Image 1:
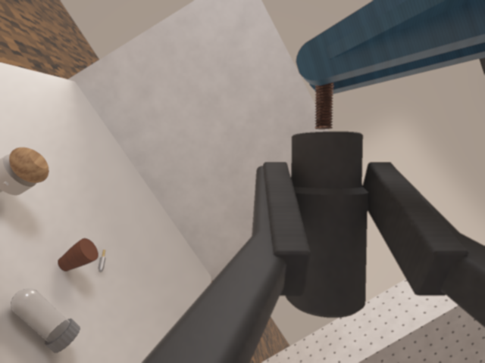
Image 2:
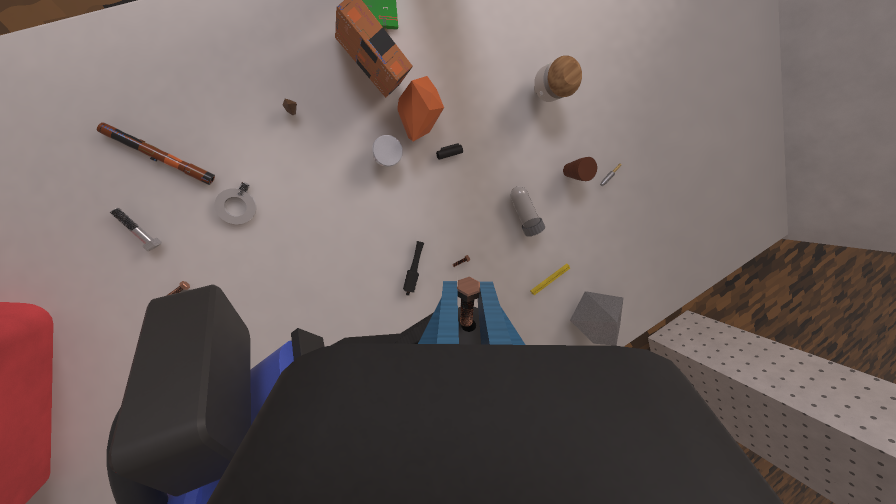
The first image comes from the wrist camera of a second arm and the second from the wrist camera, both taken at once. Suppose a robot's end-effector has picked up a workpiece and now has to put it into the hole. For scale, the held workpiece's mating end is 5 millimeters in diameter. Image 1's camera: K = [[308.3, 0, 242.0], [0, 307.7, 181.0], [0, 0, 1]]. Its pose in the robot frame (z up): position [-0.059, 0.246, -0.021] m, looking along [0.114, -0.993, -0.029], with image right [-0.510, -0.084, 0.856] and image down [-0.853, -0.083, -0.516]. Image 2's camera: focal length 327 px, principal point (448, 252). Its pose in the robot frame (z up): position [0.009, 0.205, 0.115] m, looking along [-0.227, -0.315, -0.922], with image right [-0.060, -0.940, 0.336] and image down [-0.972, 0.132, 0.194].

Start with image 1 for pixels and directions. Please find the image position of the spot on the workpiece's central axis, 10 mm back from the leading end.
(324, 92)

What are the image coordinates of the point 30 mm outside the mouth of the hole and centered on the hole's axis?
(327, 24)

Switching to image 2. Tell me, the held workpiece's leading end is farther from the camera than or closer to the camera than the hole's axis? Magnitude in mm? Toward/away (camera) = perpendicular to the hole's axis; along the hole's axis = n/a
0 mm

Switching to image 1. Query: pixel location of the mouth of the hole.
(326, 134)

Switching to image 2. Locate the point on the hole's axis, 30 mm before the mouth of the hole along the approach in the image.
(472, 276)

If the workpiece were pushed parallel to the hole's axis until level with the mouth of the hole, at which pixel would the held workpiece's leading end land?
(466, 323)

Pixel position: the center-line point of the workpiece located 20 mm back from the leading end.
(468, 290)

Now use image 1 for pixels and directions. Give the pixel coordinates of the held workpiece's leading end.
(323, 128)

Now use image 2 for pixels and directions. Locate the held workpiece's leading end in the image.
(466, 321)

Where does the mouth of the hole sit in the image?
(468, 325)

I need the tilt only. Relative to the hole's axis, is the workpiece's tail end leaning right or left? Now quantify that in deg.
0.0 deg

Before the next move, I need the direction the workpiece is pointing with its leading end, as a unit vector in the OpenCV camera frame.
[0.00, 0.70, 0.71]

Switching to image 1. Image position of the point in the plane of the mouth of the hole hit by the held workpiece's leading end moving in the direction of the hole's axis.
(323, 134)

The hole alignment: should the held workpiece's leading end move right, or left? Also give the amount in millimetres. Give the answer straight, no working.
Right, 1 mm

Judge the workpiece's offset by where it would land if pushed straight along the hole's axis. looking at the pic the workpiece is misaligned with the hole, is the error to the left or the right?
to the left
